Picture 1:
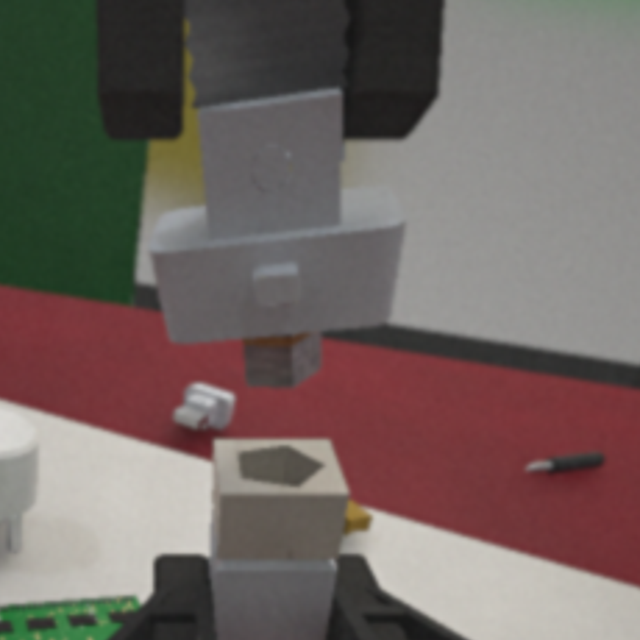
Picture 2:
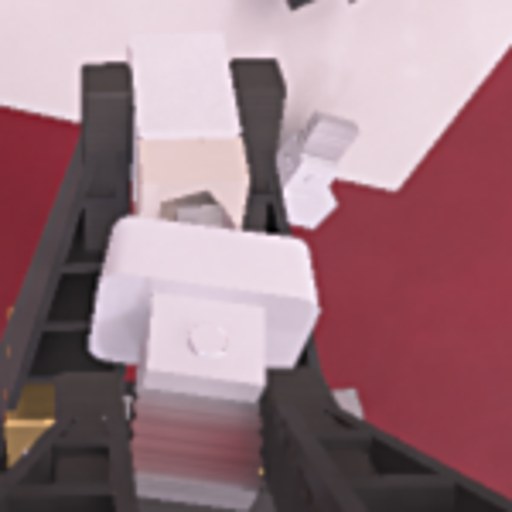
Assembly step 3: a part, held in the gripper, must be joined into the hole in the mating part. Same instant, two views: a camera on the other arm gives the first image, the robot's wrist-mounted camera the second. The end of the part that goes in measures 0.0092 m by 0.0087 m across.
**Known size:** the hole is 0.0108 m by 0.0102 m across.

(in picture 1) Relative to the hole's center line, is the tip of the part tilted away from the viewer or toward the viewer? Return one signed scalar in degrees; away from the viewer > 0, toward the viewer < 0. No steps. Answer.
3
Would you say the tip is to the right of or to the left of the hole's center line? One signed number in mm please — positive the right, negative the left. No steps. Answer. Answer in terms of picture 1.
-0.8
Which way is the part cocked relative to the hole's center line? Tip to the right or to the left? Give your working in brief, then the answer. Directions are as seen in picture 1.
Tip at [279, 373]
30 mm back along its center line: [267, 67]
If it were straight, that would be at [308, 63]
The difference has a component of 40.2 px to the left
At about 10.72 px/mm, that's 40.2 / 10.72 = 3.8 mm
Its tail end leans asin(3.8 / 30) = 7° that way, so its tip points to the right
=> right
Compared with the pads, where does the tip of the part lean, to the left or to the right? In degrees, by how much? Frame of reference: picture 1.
right, 7 degrees
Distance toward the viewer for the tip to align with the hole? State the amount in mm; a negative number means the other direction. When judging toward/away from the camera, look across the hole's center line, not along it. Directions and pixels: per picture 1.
6.9
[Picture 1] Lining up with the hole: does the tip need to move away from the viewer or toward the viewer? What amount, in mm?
toward, 6.9 mm
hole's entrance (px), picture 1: [277, 465]
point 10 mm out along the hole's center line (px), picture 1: [285, 383]
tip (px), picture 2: [203, 226]
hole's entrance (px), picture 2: [191, 219]
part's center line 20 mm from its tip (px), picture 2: [197, 350]
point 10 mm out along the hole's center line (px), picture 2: [198, 272]
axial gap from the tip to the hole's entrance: 8.3 mm
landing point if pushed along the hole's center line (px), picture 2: [197, 181]
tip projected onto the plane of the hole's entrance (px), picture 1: [273, 439]
